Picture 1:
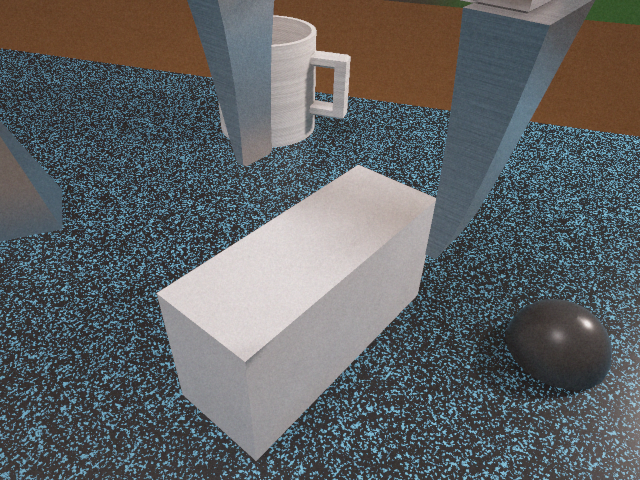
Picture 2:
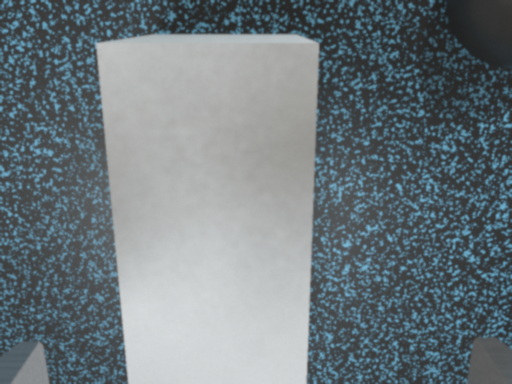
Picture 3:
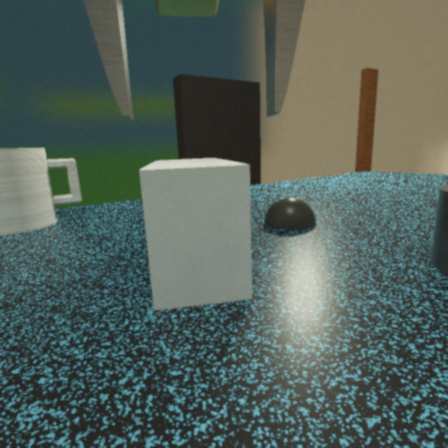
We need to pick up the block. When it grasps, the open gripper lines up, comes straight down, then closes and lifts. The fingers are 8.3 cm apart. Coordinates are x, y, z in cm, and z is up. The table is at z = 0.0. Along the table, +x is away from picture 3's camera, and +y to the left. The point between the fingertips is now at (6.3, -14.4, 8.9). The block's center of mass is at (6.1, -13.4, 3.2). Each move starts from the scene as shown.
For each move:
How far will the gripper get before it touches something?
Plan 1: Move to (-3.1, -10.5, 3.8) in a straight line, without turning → About 6.1 cm
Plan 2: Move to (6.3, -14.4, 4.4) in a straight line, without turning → All the way
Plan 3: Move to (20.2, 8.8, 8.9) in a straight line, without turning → All the way
